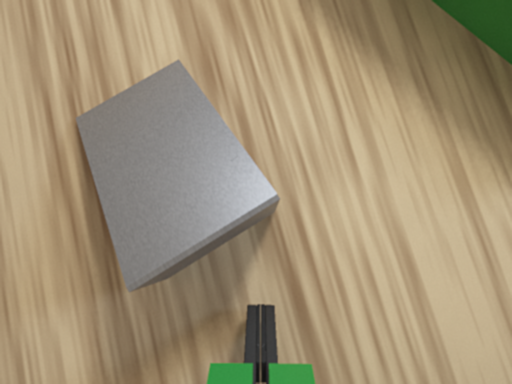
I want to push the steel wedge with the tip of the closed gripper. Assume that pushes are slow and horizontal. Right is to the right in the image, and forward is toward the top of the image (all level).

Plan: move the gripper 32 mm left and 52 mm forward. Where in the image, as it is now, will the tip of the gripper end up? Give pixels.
[191, 193]

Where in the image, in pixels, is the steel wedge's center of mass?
[180, 181]

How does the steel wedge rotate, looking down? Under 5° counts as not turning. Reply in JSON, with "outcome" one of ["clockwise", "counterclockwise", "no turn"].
{"outcome": "no turn"}

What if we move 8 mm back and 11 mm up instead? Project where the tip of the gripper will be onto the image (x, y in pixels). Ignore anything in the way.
[260, 340]

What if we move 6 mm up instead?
[260, 316]

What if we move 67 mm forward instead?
[260, 162]

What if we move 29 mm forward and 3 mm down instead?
[260, 244]
